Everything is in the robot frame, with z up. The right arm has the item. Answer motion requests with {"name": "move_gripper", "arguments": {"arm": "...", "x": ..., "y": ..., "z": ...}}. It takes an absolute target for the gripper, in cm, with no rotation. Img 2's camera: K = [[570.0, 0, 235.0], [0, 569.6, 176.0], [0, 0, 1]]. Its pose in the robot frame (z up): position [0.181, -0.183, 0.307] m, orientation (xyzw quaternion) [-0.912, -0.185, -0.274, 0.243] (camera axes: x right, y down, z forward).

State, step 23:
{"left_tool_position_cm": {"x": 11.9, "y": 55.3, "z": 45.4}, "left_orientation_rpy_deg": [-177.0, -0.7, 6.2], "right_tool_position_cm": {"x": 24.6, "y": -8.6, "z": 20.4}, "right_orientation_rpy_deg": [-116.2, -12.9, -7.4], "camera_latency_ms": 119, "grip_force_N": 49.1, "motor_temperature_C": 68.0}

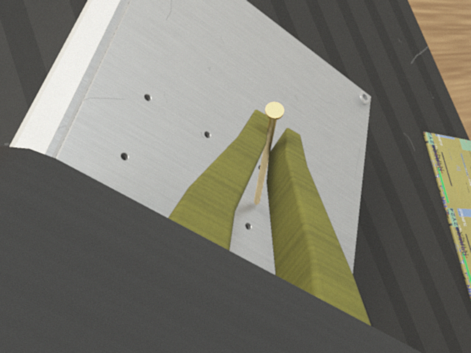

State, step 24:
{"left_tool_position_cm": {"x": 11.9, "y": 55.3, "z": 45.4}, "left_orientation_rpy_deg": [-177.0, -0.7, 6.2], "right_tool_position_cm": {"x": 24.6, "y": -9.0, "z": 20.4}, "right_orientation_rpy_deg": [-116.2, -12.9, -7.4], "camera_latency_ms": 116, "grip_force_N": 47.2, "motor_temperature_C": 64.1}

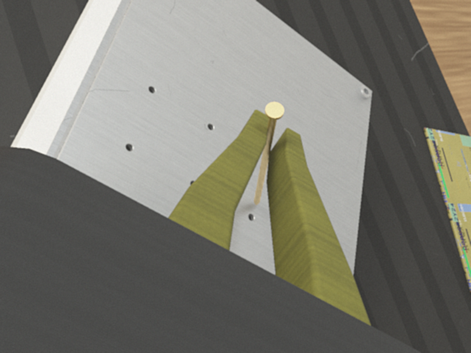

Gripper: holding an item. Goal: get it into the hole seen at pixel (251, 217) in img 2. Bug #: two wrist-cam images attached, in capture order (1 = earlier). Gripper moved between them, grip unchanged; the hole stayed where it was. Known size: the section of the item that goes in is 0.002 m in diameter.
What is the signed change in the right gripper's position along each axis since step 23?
{"x": 0.0, "y": -0.4, "z": 0.0}
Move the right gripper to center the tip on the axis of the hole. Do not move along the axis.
{"name": "move_gripper", "arguments": {"arm": "right", "x": 24.5, "y": -9.5, "z": 20.4}}
